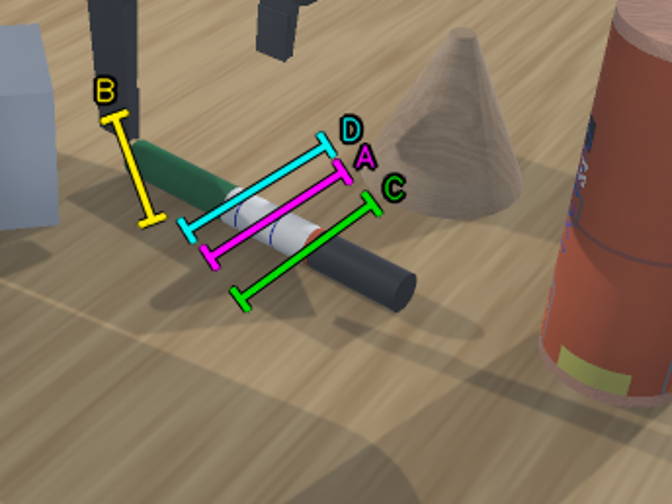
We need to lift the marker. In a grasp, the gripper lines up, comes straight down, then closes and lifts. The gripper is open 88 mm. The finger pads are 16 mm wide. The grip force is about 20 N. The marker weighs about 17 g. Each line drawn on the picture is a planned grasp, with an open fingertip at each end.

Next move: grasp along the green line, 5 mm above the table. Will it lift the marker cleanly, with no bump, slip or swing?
Yes.
